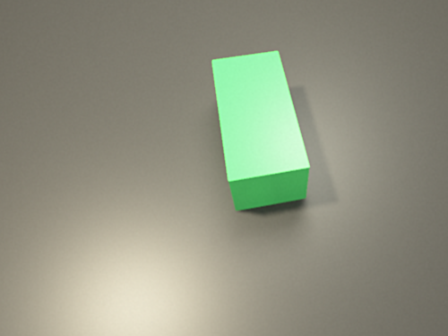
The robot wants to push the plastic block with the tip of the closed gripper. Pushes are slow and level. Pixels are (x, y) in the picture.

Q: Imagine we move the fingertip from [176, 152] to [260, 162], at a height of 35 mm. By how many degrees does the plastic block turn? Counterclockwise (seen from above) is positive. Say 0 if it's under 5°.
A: 28
